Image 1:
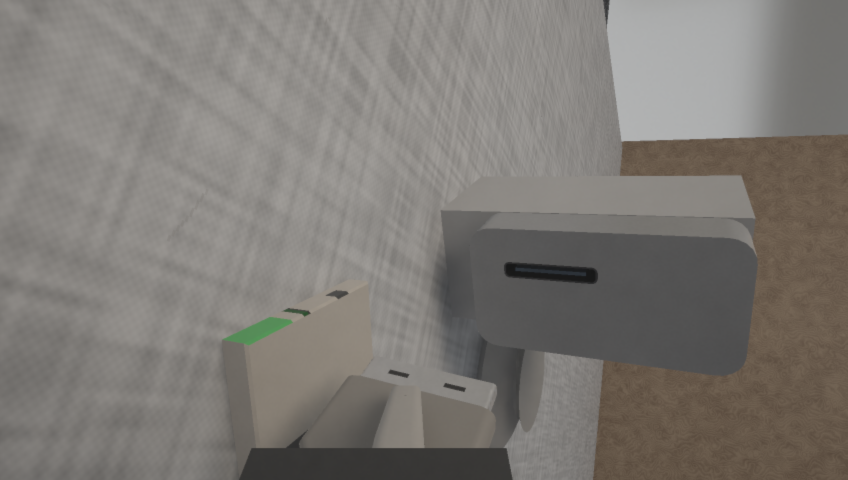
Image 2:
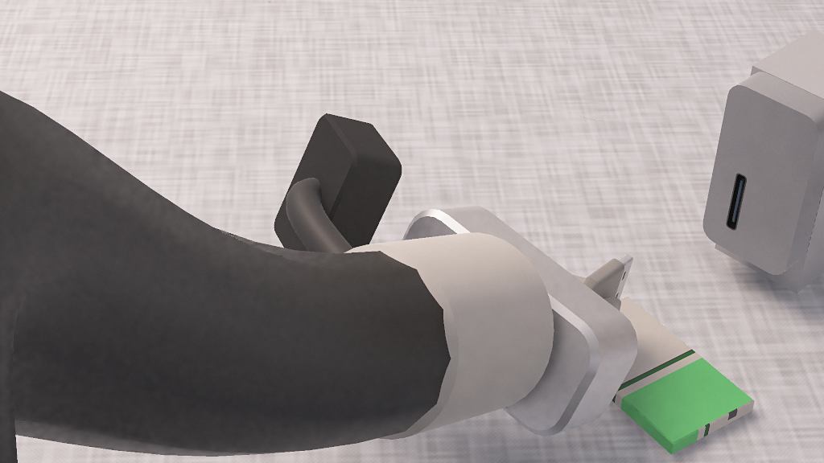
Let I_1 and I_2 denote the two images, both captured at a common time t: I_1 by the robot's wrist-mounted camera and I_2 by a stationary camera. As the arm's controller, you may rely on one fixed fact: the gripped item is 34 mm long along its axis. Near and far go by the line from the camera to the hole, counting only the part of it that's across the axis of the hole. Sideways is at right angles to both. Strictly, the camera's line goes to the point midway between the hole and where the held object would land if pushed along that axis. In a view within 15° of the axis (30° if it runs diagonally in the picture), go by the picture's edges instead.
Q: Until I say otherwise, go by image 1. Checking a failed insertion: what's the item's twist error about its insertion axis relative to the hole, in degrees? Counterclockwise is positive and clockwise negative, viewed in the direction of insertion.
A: -7.1°

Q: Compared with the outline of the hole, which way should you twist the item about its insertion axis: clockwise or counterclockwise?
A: Twist it counterclockwise.

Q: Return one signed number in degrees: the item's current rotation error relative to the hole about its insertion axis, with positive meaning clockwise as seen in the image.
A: 7.1

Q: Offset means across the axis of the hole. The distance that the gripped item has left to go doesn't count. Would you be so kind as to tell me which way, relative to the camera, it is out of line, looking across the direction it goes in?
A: Toward the camera

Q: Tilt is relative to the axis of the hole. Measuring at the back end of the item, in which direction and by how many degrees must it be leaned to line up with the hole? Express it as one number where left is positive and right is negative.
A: +4.2°

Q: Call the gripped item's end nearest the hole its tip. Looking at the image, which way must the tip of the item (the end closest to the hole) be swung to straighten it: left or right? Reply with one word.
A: right

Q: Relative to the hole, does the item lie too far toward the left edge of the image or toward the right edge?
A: It lies too far toward the left edge.

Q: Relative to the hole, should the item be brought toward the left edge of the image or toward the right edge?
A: It should be brought toward the right edge.
